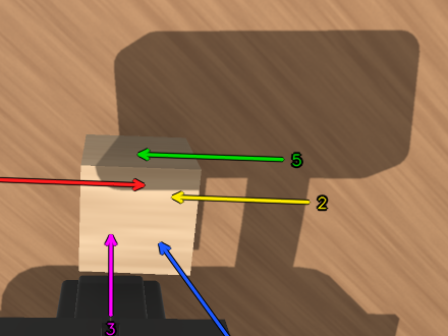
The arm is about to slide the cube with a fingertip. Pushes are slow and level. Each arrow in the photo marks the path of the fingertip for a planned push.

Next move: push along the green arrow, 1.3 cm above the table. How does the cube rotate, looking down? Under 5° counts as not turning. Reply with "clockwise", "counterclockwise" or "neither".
counterclockwise
